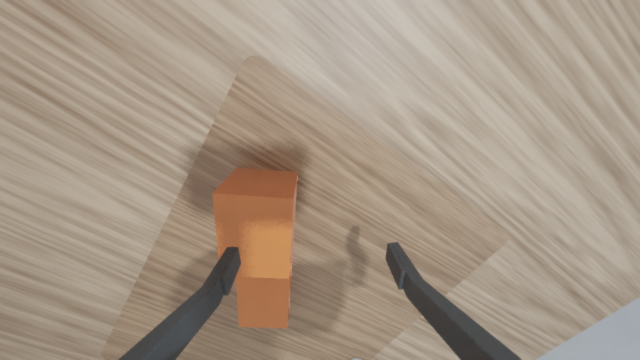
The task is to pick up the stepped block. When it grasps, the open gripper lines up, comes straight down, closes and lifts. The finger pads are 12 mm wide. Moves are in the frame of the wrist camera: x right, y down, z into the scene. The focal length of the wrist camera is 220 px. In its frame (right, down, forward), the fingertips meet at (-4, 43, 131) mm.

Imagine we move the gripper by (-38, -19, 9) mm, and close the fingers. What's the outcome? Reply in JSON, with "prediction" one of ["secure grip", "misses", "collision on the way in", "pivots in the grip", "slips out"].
{"prediction": "secure grip"}

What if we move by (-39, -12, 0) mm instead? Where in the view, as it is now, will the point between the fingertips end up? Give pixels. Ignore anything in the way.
(248, 233)

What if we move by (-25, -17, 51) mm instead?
(285, 212)

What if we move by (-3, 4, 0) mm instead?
(309, 259)

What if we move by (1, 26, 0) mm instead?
(315, 296)
